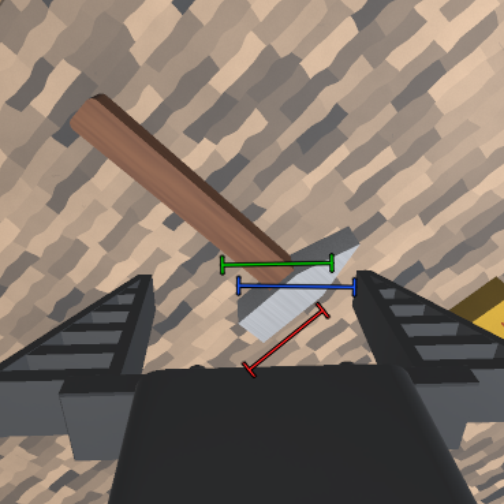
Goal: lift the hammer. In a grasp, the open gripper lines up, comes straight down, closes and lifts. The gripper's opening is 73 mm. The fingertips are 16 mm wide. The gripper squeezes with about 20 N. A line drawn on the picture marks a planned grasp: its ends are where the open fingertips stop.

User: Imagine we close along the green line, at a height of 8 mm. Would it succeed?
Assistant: No.
